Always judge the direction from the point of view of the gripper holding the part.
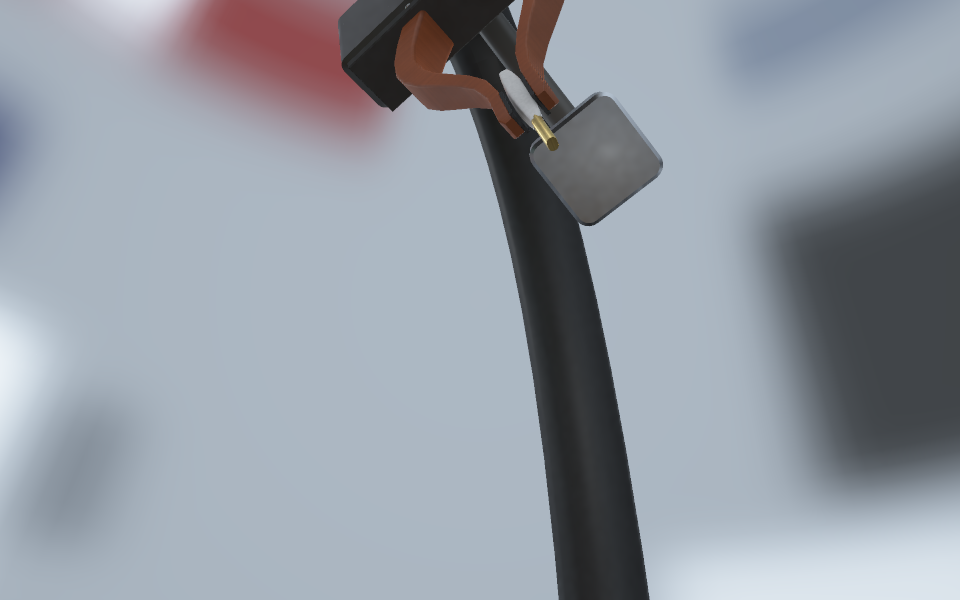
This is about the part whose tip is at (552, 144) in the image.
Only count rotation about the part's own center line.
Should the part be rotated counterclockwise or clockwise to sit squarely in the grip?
clockwise

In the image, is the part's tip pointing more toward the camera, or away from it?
toward

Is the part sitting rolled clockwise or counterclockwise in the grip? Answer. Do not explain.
counterclockwise
